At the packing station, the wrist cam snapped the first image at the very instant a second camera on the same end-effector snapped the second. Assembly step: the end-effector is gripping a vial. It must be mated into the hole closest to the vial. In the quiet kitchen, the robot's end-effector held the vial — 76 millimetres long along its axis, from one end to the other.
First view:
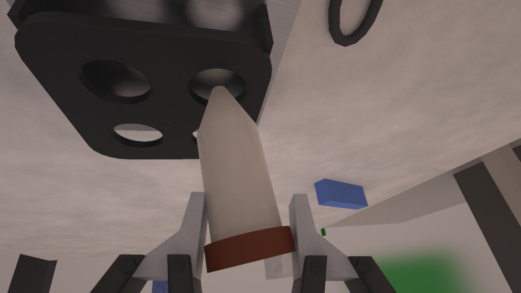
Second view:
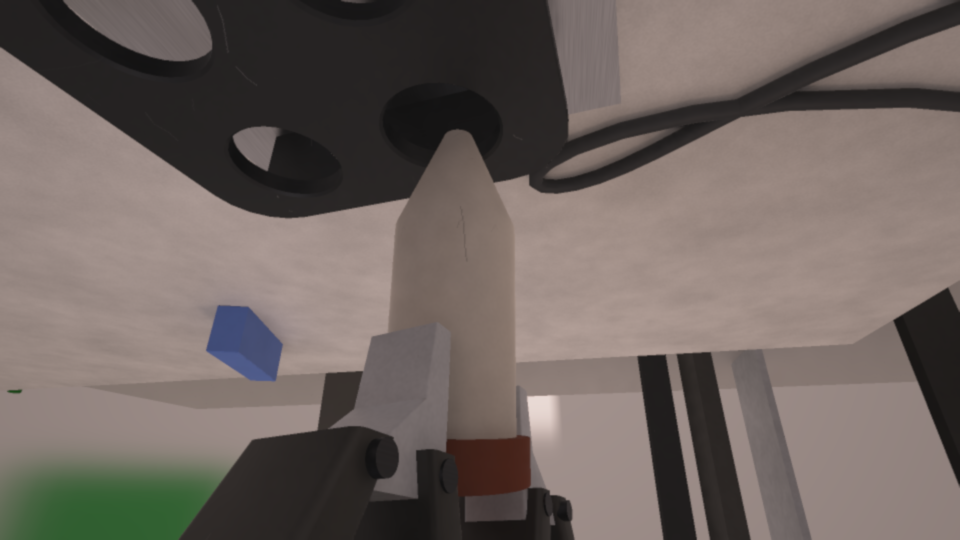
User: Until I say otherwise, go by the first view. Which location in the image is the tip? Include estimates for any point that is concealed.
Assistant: (219, 90)
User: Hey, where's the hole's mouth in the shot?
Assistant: (218, 91)
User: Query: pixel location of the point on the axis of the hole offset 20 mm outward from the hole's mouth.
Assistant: (219, 125)
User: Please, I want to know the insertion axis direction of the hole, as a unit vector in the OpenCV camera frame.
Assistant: [-0.10, -0.87, 0.48]
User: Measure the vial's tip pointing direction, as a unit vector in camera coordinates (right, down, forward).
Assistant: [-0.22, -0.89, 0.40]
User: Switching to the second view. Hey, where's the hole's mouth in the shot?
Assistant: (441, 131)
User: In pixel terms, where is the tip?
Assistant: (458, 137)
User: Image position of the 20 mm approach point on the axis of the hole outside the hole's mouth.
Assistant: (438, 199)
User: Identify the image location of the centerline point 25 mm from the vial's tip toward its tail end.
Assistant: (455, 234)
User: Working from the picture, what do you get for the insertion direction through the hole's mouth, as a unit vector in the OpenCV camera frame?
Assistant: [0.01, -0.90, 0.43]
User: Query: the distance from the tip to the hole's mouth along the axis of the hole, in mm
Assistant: 3.1
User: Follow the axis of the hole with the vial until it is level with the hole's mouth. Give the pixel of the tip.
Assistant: (458, 128)
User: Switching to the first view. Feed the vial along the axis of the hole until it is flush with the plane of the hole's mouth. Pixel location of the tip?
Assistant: (219, 85)
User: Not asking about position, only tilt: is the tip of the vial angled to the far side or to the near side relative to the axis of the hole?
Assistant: near side
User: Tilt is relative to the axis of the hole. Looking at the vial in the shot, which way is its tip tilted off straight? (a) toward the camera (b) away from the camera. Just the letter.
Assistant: a
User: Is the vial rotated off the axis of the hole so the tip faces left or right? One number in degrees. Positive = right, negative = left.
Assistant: -7
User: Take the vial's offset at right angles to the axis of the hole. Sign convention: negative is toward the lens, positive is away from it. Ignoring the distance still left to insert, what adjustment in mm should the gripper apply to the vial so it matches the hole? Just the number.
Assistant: 4.5
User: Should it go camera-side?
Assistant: No.
